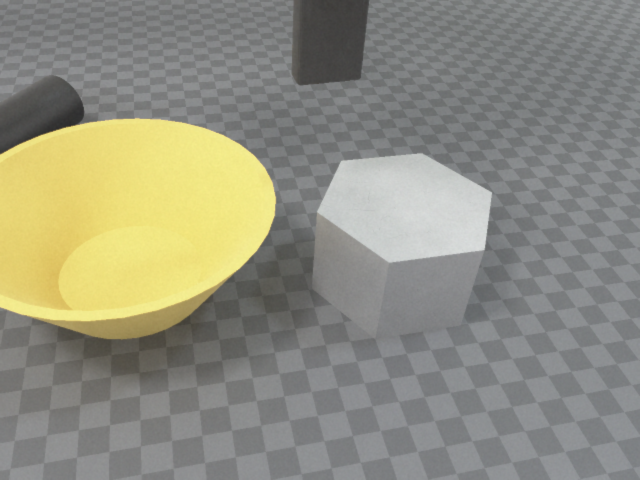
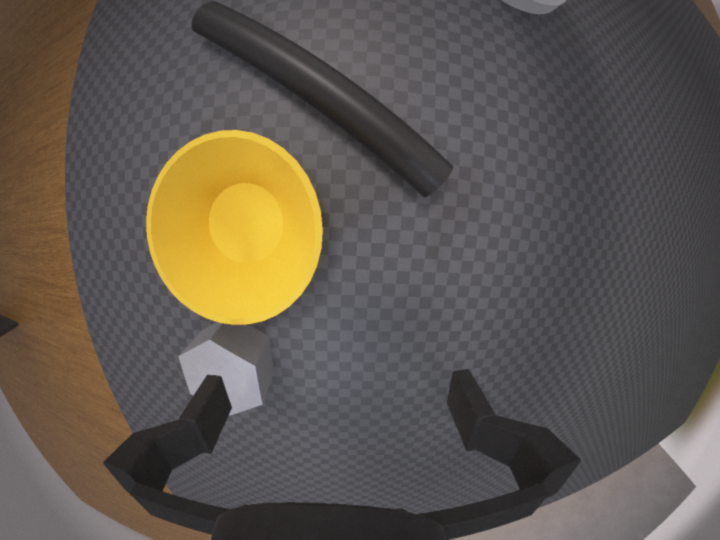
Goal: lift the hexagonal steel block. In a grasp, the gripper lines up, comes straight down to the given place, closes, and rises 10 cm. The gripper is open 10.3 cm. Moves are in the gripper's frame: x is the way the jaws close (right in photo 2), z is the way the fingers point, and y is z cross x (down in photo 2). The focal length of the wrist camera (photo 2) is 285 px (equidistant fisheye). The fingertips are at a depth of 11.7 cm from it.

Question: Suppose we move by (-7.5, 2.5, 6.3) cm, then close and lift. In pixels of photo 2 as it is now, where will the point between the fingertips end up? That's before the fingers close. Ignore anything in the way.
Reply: (237, 360)

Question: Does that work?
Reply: Yes.
